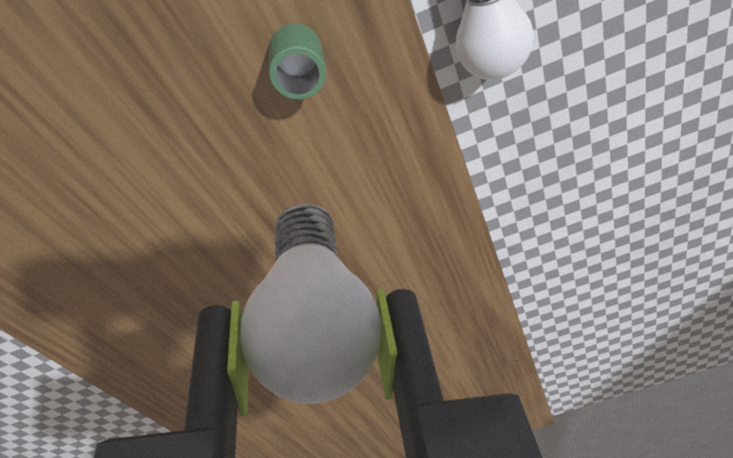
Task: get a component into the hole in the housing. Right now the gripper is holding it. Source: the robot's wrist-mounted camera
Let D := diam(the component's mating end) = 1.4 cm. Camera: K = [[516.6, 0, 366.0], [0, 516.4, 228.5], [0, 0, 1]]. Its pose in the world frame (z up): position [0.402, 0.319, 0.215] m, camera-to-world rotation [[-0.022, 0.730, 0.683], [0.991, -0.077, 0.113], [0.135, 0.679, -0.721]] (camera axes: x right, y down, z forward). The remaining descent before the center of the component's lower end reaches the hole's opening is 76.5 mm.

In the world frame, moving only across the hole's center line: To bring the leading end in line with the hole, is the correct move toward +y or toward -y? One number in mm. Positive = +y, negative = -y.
+1.5

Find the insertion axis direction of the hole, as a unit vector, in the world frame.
[0.00, 0.00, -1.00]

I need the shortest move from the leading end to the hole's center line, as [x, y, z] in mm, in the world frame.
[0.1, 1.5, 0.0]

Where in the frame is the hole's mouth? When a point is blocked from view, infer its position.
(297, 74)

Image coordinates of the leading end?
(304, 224)

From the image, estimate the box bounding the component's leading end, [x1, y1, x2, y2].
[275, 202, 332, 244]

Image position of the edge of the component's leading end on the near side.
(302, 202)

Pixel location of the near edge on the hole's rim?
(296, 53)

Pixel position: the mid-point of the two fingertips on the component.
(310, 318)

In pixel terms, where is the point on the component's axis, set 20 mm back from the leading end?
(308, 288)

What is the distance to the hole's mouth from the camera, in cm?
18.7 cm

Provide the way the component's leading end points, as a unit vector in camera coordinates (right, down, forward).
[-0.14, -0.68, 0.72]

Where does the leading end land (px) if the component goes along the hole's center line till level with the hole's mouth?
(293, 74)

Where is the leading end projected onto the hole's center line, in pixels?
(310, 224)
